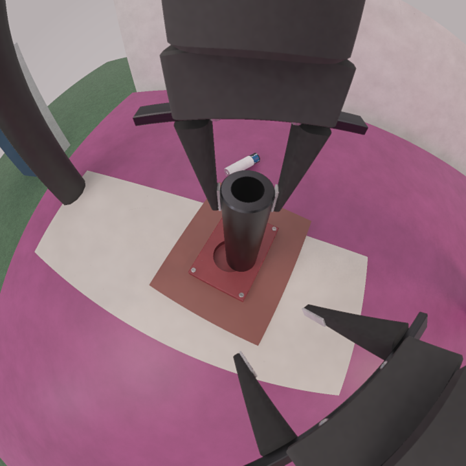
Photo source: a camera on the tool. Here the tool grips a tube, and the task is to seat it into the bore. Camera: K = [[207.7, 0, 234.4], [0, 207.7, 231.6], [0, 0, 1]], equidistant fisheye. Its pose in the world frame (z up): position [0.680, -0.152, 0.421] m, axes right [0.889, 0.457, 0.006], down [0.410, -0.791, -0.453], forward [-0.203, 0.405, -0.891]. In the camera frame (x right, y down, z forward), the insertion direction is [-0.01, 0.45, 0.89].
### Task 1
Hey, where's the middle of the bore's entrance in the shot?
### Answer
(230, 255)
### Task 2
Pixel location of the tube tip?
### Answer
(241, 257)
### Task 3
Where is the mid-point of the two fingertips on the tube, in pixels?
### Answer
(246, 207)
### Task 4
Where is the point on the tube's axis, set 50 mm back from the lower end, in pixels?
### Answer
(242, 240)
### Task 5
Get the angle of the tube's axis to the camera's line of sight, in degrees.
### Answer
20°
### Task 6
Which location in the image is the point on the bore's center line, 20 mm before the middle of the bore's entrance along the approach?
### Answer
(230, 249)
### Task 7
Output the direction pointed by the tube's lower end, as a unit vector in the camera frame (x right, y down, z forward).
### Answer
[-0.01, 0.45, 0.89]
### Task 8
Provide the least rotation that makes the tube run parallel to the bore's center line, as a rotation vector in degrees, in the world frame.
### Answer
[0, 0, 0]
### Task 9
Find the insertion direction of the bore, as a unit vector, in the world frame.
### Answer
[0.00, 0.00, -1.00]
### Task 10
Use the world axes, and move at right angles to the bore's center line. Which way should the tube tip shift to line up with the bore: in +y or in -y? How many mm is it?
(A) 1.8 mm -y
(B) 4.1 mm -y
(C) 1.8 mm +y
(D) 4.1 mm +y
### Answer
B
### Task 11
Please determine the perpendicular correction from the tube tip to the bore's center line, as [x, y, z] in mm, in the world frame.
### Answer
[-13.4, -4.1, 0.0]
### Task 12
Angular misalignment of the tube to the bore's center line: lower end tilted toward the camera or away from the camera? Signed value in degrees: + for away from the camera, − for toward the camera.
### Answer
0
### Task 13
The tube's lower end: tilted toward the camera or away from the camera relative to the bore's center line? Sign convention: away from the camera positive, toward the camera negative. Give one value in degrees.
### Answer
0
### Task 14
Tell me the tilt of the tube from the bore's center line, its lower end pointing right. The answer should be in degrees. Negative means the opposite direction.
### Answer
0
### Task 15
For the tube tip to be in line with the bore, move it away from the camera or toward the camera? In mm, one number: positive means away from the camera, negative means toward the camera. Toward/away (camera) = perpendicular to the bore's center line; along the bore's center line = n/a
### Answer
2.1
